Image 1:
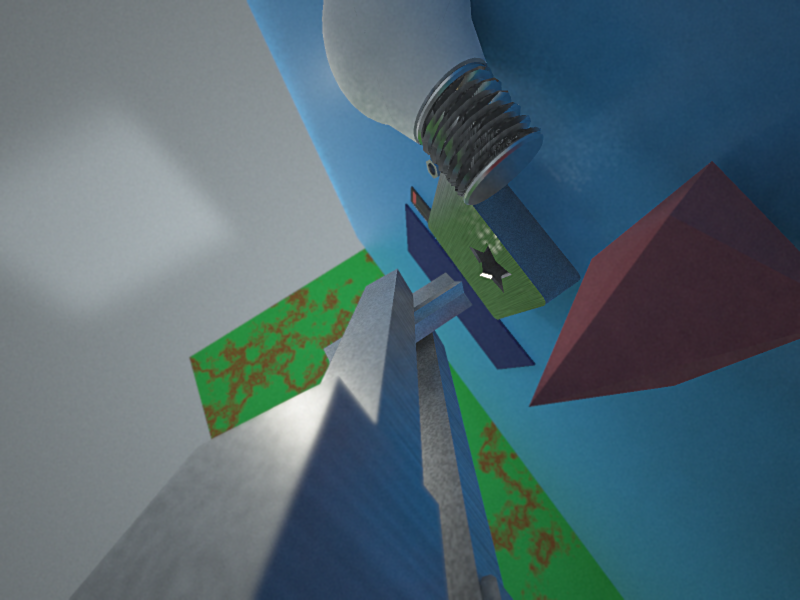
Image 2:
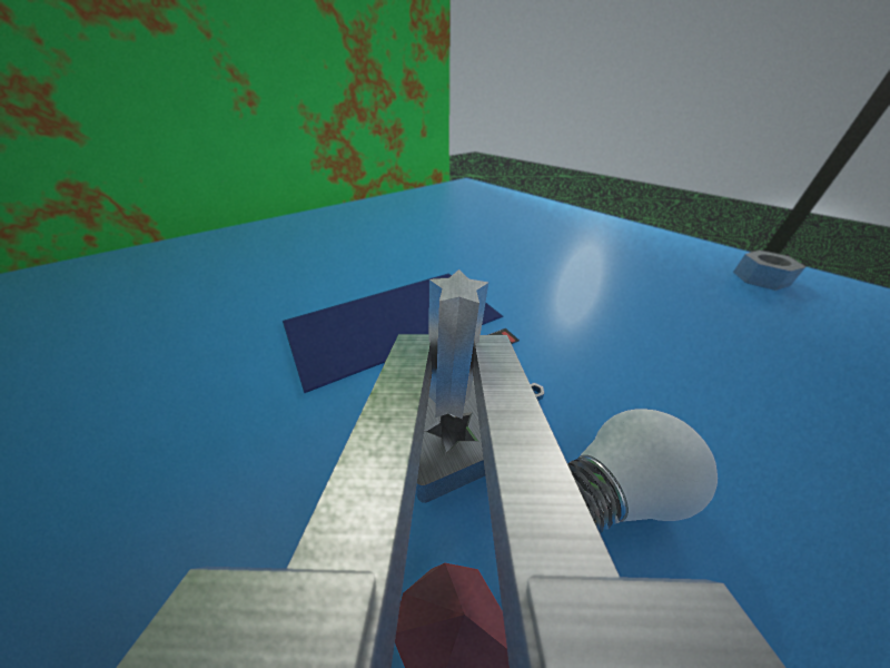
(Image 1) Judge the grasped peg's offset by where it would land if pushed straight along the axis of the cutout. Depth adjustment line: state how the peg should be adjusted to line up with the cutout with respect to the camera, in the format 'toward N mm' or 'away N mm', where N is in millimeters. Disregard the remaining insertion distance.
toward 1.5 mm

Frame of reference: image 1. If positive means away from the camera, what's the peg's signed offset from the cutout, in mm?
+1.5 mm

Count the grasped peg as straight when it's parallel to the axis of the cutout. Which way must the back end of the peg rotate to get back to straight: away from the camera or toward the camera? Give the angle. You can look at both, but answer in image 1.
Away from the camera, 4°

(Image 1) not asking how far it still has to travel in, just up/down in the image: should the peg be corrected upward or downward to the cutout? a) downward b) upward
b

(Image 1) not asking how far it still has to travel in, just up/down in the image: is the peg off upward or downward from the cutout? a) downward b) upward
a

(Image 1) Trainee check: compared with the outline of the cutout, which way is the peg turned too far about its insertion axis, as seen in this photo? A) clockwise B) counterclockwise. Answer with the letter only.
A

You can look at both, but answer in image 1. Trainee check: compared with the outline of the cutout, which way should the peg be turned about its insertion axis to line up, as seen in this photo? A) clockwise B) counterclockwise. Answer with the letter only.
B
